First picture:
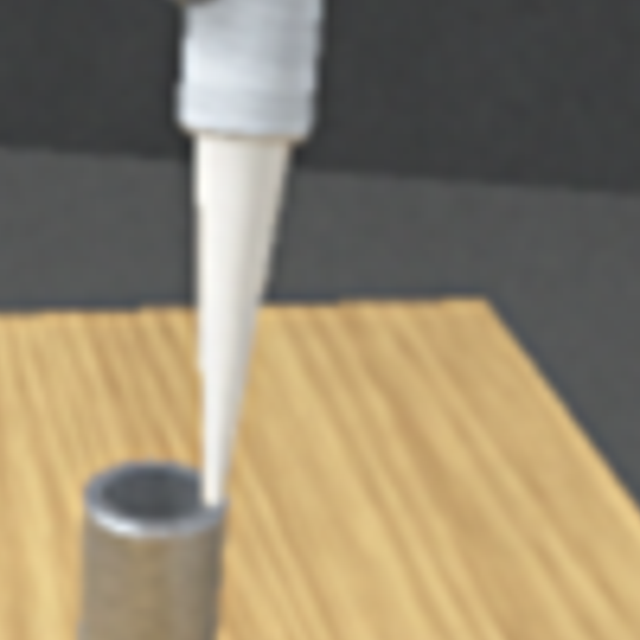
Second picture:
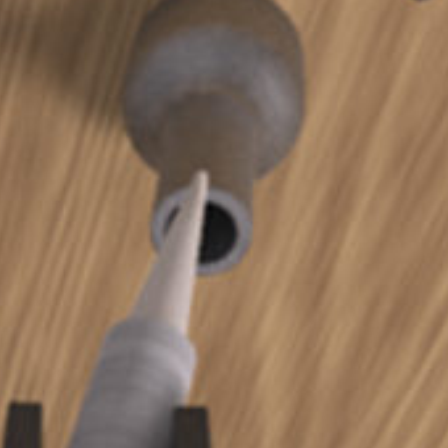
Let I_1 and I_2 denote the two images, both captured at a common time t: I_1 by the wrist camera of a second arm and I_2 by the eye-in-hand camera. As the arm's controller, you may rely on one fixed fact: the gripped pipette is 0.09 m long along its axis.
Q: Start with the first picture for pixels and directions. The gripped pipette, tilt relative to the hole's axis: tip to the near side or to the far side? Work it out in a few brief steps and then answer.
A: If it were straight, the gripped pipette would be seen about 59° from end-on
It's seen about 74° from end-on
Its rear end leans 74 - 59 = 15° to the far side, so its tip points to the near side
=> Near side
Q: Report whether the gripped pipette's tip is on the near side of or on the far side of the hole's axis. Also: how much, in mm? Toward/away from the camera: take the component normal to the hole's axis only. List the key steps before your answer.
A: The first picture: tip at (214, 502), hole at (155, 494)
The second picture: tip at (201, 175), hole at (200, 232)
Let g be the gap along the axis, d the offset away from the first picture's camera, and s the offset to the right in the first picture
s ≈ 7.1 mm
In the first picture it looks -0.6 mm out along the axis: 0.86 g + 0.51 d - 0.01 s = -0.6
In the second picture it looks -9.7 mm out along the axis: 0.46 g + 0.8 d - 0.39 s = -9.7
Solving: g = 6.9 mm, d = -12.6 mm
=> Near side, 12.6 mm
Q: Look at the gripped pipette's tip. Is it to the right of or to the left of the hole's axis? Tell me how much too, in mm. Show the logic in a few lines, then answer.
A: Tip at (214, 502), hole at (155, 494)
Gap along the axis ≈ 7.1 mm
Pushed straight in, it lands at (210, 552)
Its miss has a component of 58.1 px right
Scale that way ≈ 8.16 px/mm
Offset = 58.1 / 8.16 = 7.1 mm
=> Right, 7.1 mm
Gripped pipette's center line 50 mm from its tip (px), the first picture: (249, 67)
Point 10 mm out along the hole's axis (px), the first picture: (159, 424)
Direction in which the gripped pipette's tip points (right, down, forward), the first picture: [-0.08, 0.94, 0.32]
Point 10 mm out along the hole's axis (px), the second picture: (198, 259)
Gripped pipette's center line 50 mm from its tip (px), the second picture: (139, 382)
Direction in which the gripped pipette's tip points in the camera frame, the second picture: [0.25, -0.66, 0.71]
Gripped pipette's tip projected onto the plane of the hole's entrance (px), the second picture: (203, 158)
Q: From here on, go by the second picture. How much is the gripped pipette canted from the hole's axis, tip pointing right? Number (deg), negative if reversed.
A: +7
